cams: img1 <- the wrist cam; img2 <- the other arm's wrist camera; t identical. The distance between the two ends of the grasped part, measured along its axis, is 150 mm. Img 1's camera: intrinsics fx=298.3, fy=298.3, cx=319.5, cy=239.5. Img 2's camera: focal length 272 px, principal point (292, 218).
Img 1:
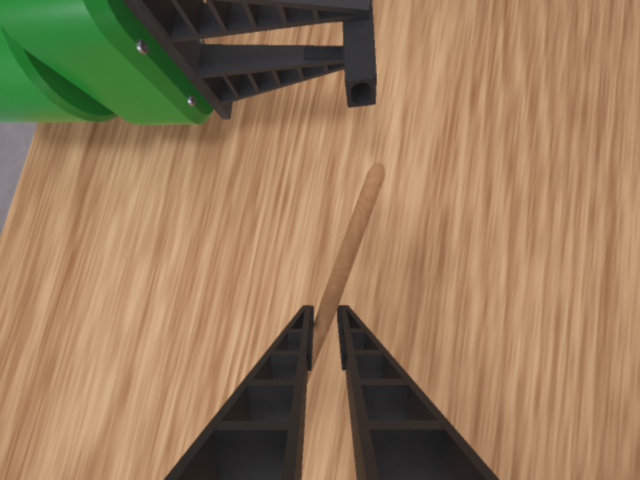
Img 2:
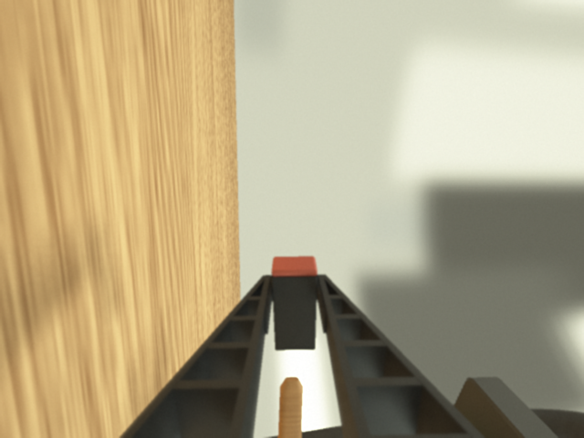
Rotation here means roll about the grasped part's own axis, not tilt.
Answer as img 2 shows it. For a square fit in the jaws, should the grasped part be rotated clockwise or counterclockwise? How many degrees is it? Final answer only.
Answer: counterclockwise, 2°
